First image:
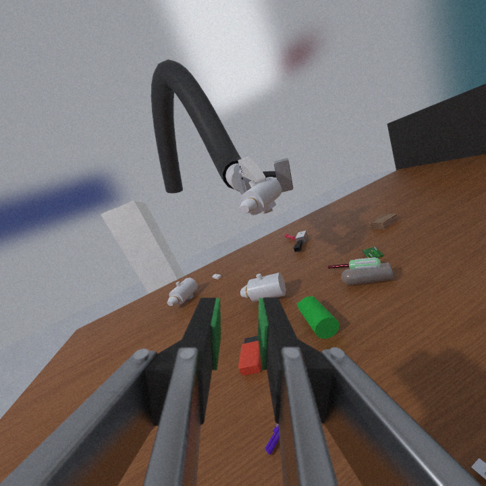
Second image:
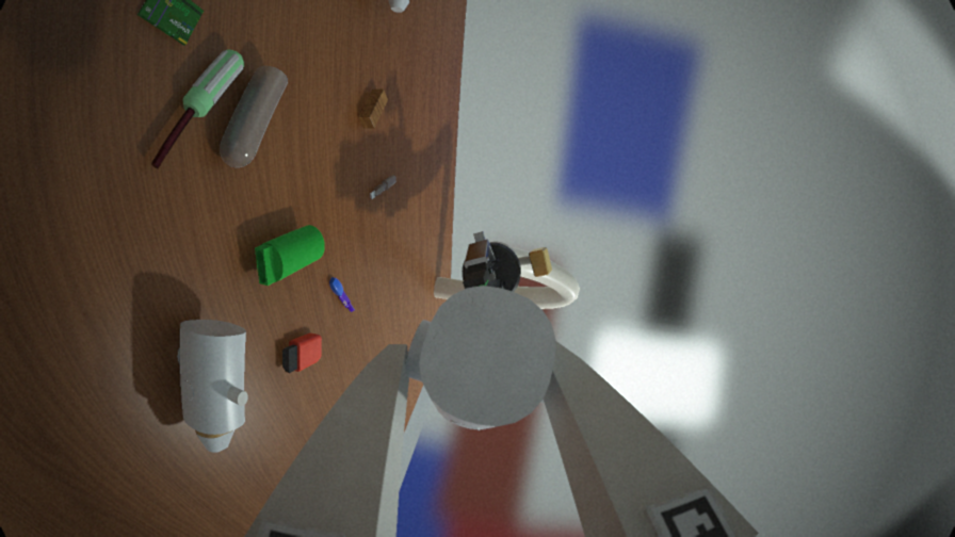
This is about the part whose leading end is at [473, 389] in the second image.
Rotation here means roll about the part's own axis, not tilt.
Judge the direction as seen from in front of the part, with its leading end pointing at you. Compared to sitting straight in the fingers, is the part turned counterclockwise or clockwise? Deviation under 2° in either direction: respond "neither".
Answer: Counterclockwise
